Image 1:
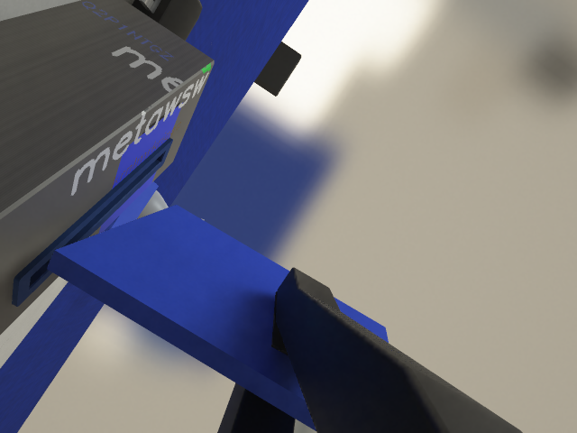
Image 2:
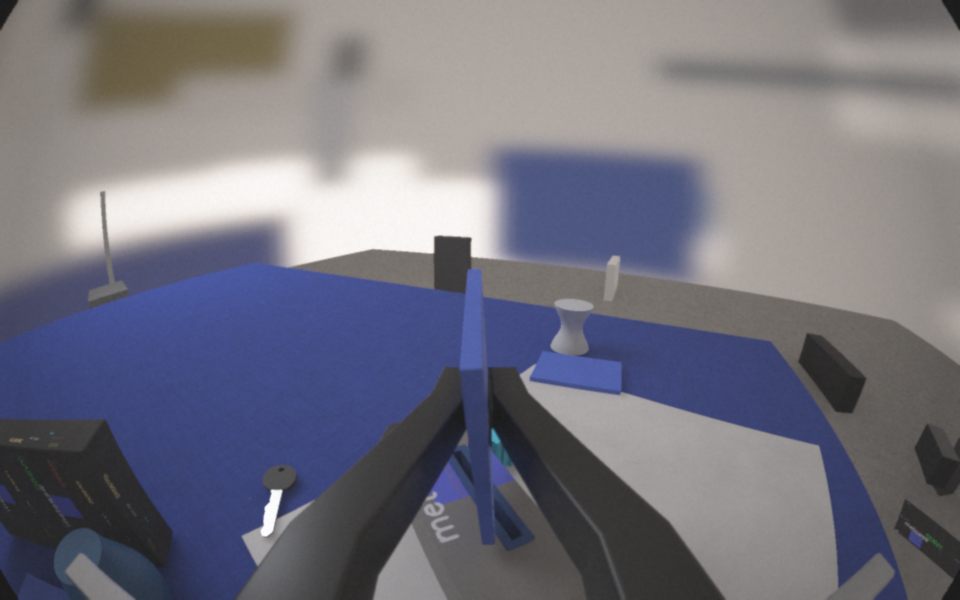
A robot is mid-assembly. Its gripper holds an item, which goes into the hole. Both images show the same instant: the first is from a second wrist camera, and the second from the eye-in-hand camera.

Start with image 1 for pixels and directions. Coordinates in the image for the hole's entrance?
(110, 206)

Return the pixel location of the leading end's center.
(127, 228)

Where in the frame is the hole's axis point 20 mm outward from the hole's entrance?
(178, 247)

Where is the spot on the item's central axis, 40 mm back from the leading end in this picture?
(263, 308)

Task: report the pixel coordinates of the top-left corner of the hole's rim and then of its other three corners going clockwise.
(31, 276), (165, 151), (161, 162), (30, 288)

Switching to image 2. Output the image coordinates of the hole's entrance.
(483, 490)

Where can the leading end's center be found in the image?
(487, 483)

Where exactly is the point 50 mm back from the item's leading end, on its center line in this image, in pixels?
(479, 387)

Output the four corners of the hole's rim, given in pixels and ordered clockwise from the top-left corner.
(452, 452), (461, 450), (523, 535), (511, 540)

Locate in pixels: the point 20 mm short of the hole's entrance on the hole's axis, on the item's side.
(484, 455)

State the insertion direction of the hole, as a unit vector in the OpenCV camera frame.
[-0.01, 0.96, 0.29]

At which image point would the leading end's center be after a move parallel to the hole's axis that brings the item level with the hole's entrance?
(486, 495)

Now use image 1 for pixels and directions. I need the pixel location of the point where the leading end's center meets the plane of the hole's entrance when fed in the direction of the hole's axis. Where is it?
(103, 213)

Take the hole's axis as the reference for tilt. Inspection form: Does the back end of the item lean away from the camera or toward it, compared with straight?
The back end leans 9° toward the camera.

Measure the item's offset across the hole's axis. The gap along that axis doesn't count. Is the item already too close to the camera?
Yes

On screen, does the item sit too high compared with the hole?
No

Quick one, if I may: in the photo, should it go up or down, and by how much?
Up, 2.4 mm

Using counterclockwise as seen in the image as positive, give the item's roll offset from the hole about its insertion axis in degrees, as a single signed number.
-26

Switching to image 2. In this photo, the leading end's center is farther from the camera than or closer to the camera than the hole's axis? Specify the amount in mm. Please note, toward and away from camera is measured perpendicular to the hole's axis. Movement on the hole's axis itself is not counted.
Closer, 2.6 mm

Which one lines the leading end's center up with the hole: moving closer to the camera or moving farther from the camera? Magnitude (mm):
Farther, 2.6 mm
